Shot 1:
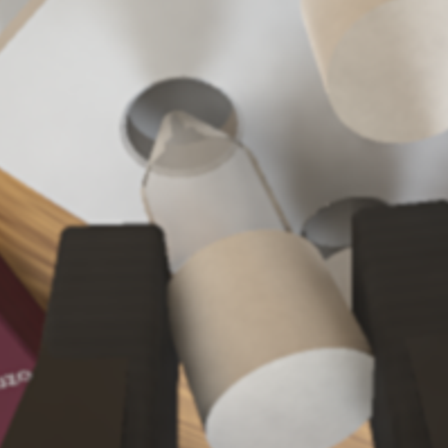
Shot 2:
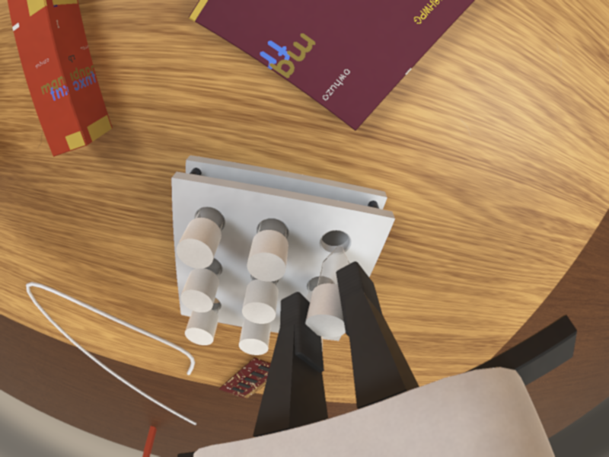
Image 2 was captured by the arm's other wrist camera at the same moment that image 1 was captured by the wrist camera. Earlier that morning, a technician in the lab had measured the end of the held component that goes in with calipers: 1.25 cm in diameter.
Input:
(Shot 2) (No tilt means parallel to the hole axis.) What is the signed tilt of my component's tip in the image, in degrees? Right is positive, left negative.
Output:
10.1°

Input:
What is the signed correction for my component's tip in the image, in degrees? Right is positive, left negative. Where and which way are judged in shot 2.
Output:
-10.1°

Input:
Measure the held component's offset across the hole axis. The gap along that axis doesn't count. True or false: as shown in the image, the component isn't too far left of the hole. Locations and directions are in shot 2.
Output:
True

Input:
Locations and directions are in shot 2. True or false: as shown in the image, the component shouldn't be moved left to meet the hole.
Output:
False

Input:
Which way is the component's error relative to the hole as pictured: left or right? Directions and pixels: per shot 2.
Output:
Right

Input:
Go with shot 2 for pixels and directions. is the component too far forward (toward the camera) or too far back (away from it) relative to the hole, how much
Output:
too far back, 2 mm

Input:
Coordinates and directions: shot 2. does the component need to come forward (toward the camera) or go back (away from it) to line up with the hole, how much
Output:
forward, 2 mm

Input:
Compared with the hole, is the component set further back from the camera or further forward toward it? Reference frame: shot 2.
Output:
Further back

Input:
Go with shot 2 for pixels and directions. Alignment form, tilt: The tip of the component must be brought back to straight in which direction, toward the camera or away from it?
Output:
The tip must be brought back 3.3° away from the camera.

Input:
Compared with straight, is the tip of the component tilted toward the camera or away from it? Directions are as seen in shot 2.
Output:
The tip is tilted 3.3° toward the camera.
